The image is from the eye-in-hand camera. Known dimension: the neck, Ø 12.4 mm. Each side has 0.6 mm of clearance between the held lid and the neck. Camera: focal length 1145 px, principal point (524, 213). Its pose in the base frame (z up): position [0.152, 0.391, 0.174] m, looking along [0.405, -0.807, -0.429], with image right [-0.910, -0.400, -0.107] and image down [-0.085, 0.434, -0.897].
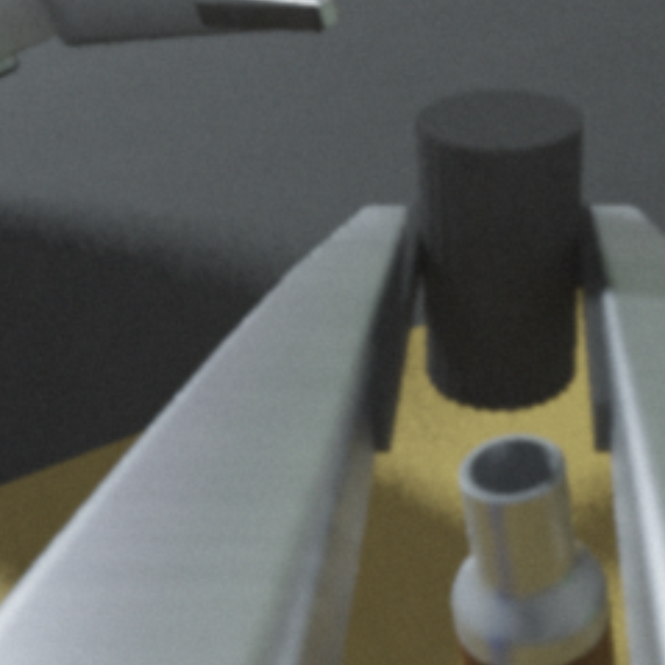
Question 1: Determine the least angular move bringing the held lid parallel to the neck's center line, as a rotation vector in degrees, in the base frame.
[-2, 6, 0]
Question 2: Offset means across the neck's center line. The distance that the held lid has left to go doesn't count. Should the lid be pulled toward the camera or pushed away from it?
pulled
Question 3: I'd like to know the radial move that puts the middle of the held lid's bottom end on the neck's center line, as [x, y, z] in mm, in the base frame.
[-2.2, 4.7, 0.0]
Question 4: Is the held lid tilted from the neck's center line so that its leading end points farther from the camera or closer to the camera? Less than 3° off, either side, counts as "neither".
neither
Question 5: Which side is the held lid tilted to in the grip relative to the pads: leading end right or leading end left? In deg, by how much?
0°
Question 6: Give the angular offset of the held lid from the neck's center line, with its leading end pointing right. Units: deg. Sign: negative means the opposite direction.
-6
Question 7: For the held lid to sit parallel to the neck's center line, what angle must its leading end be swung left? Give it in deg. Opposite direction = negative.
-6
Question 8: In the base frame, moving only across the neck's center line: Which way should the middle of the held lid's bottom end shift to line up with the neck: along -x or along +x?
-x
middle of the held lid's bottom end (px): (501, 368)
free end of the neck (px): (512, 466)
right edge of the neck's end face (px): (565, 458)
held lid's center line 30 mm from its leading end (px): (499, 123)
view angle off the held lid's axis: 56°
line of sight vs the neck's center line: 52°
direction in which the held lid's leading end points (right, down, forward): [0.00, 0.90, 0.44]
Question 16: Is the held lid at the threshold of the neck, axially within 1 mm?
no
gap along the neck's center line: 9.9 mm
